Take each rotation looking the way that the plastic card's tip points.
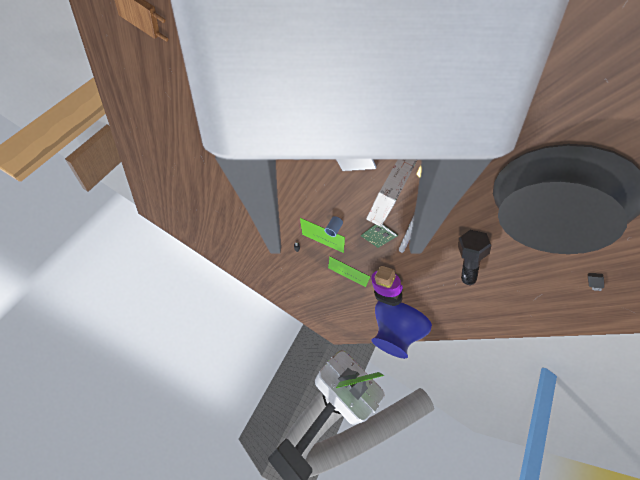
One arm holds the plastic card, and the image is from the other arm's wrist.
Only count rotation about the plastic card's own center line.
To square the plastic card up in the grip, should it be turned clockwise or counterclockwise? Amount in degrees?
Clockwise, 31°
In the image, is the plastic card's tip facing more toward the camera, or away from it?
Toward
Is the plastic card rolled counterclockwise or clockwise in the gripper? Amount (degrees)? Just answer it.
Counterclockwise, 31°
